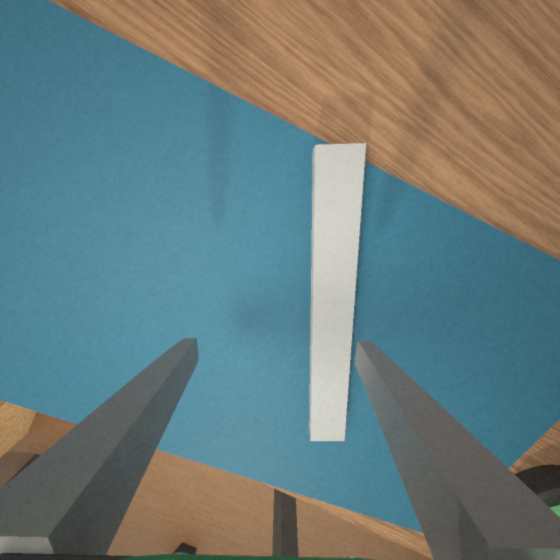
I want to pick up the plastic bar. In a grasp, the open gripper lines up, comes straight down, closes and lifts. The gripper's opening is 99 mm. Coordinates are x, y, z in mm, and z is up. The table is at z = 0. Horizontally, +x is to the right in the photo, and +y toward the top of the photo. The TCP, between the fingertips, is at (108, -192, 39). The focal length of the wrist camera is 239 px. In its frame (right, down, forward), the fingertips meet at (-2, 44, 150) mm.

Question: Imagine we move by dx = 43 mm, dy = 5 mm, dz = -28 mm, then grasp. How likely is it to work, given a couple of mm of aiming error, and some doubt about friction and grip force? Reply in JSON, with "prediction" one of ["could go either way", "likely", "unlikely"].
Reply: {"prediction": "could go either way"}

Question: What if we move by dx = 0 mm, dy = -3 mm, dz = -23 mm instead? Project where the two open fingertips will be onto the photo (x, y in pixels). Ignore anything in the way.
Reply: (208, 334) and (346, 336)

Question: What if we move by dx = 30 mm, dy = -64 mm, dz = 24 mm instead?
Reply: (245, 462) and (407, 465)

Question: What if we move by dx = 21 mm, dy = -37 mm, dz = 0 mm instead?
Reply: (234, 397) and (382, 400)
